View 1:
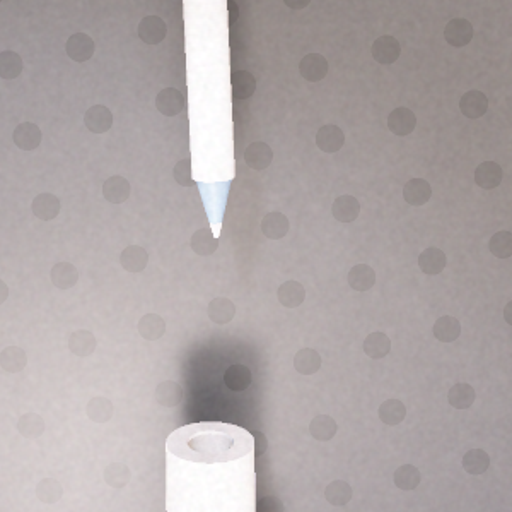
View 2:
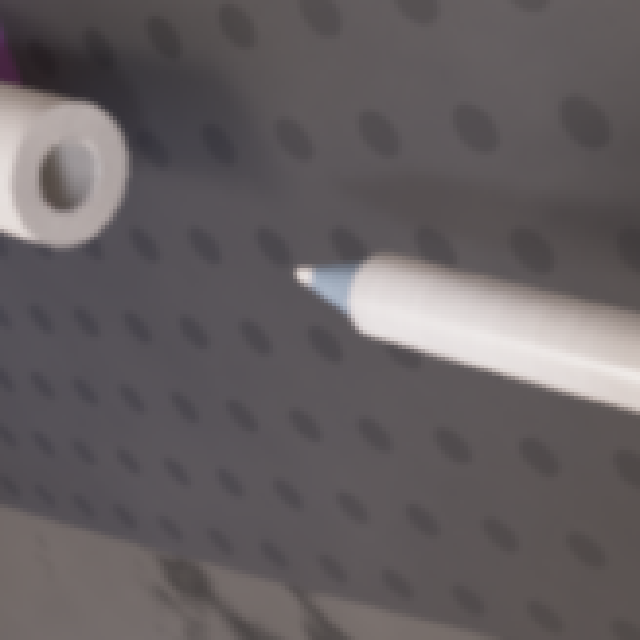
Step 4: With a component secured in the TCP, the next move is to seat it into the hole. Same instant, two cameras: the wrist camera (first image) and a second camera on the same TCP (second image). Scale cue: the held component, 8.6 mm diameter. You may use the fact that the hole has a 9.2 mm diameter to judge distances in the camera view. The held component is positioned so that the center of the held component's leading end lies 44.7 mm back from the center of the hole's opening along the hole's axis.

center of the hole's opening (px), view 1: (210, 441)
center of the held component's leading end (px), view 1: (216, 237)
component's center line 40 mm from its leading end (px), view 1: (206, 37)
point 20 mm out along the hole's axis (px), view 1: (209, 349)
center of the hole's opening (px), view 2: (69, 175)
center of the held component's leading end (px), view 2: (299, 272)
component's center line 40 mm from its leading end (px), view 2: (593, 350)
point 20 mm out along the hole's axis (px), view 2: (169, 203)
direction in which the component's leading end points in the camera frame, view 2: [-0.79, -0.17, 0.59]
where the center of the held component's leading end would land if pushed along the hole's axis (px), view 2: (55, 199)
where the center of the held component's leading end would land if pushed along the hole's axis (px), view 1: (218, 449)

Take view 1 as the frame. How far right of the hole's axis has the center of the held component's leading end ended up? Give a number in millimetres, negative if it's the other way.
1.6

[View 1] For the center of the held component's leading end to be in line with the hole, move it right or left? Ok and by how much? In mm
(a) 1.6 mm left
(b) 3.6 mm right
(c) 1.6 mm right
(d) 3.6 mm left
a

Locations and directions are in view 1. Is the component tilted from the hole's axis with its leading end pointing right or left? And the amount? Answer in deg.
right, 2.3°

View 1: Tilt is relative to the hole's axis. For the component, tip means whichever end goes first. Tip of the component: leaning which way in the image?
Right

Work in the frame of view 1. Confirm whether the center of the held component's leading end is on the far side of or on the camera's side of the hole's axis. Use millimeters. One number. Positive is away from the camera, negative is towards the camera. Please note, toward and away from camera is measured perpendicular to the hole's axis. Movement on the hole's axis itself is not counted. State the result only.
-3.2

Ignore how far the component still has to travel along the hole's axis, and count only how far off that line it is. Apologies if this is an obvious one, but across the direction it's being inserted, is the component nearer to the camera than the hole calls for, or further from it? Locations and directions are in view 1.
nearer

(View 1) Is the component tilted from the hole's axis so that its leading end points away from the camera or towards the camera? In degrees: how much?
away, 0.8°
